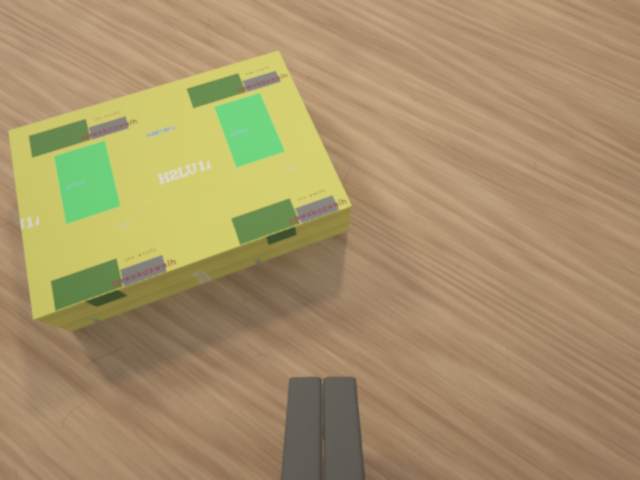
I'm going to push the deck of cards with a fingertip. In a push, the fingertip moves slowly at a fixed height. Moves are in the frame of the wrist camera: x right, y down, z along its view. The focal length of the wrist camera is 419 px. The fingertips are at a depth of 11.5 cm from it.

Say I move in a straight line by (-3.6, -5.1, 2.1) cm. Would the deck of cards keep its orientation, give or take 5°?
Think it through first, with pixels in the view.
The push goes from (322, 396) to (209, 216).
In the view, it goes mostly up.
The center of mass is at (182, 181). Projected to the push's height, it's at (177, 174).
The push's line passes through the center of mass.
Pushing up, through the center of mass, slides it with almost no turn.
Answer: Yes.

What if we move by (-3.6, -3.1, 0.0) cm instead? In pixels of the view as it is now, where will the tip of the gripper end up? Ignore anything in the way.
(191, 282)

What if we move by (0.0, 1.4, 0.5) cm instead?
(322, 438)
